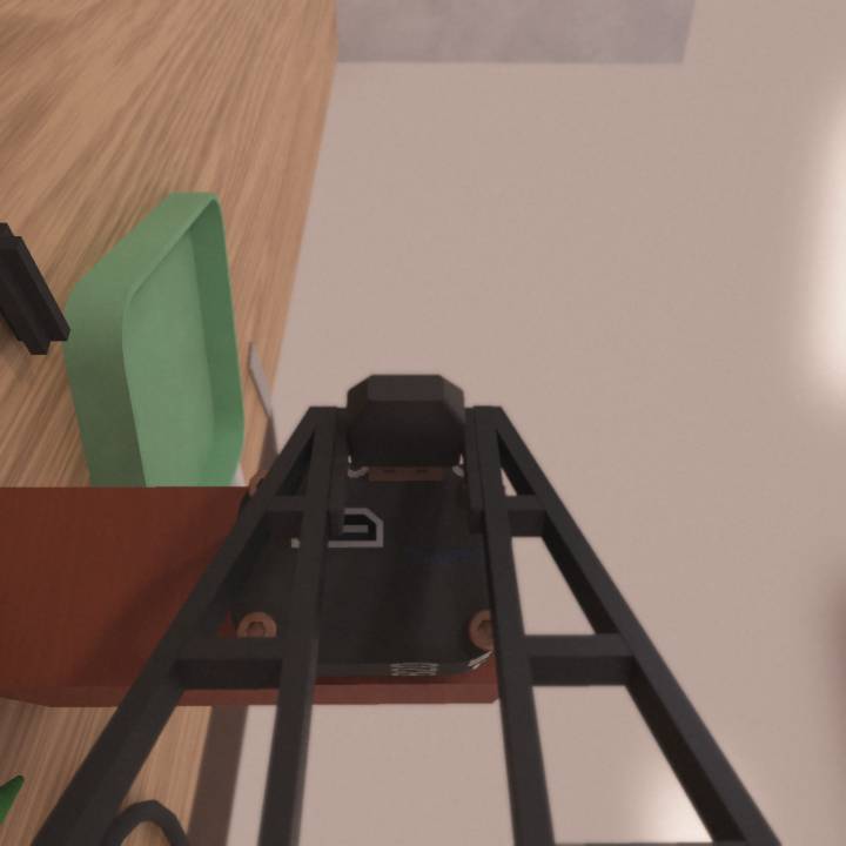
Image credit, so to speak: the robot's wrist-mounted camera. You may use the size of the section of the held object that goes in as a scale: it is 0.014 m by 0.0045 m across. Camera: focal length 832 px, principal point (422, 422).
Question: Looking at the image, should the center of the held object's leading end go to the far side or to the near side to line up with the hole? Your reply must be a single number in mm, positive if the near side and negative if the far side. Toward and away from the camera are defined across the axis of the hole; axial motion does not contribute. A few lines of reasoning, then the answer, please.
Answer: Tip at (405, 471), hole at (337, 527)
Gap along the axis ≈ 0.4 mm
Pushed straight in, it lands at (405, 471)
Its miss has a component of 46.3 px to the far side
Scale that way ≈ 4.98 px/mm
Offset = 46.3 / 4.98 = 9.3 mm
Answer: 9.3
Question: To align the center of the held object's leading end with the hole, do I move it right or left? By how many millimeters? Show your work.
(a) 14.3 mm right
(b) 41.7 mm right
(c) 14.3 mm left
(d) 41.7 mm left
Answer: Tip at (405, 471), hole at (337, 527)
Gap along the axis ≈ 0.4 mm
Pushed straight in, it lands at (405, 471)
Its miss has a component of 74.6 px right
Scale that way ≈ 5.23 px/mm
Offset = 74.6 / 5.23 = 14.3 mm
Answer: c
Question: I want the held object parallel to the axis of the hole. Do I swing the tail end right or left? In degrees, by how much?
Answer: 1° left
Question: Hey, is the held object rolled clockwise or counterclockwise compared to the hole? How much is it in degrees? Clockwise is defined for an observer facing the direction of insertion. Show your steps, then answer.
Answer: Across its tip, its midline runs from (369, 471) to (441, 471)
Matched to the hole, that would run from (369, 471) to (441, 471)
So it's rolled about 0°
Answer: 0°
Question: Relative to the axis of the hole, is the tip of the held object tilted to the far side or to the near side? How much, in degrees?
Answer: 8° to the near side
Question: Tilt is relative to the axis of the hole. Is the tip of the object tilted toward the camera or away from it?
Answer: toward
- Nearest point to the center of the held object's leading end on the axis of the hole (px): (337, 527)
